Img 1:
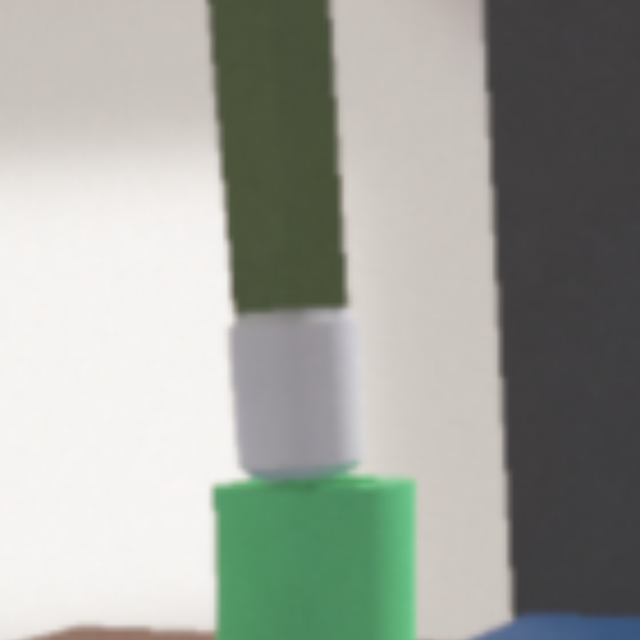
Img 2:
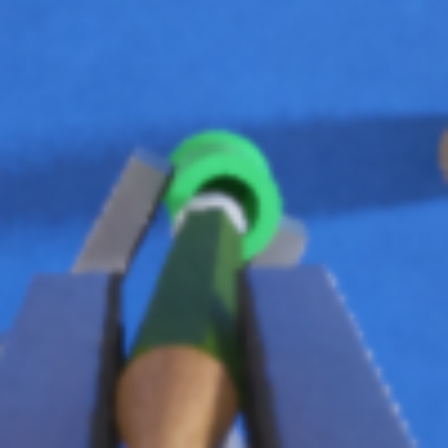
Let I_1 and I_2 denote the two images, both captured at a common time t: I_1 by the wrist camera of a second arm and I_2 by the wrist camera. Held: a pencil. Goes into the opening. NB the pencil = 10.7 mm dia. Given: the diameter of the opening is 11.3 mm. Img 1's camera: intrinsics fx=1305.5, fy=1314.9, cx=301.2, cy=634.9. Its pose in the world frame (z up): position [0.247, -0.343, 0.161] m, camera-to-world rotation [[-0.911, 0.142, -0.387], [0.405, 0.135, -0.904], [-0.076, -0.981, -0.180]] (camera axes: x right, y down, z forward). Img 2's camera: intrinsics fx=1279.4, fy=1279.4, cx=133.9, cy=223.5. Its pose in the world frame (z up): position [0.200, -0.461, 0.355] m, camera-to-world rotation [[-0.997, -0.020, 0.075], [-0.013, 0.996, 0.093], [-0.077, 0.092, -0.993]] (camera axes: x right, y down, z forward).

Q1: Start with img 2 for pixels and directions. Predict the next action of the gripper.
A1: Swing the pencil's rear end 3° right, pivoting on its leading end. Shift the pencil 2 mm right and 3 mm toward the top of the picture. Then guide it straight in.
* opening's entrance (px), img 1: (312,481)
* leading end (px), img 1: (301,473)
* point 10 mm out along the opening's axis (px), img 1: (310,360)
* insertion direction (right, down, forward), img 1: [0.02, 0.98, 0.18]
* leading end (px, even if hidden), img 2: (210,227)
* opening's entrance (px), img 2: (224,209)
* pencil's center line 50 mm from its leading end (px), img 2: (199,280)
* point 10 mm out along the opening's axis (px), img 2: (227,216)
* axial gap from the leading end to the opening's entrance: 1 mm
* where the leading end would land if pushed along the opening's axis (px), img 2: (209,226)
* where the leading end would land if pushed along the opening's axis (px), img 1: (301,485)
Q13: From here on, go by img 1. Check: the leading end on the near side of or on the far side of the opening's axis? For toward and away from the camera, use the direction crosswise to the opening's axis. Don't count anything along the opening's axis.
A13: near side
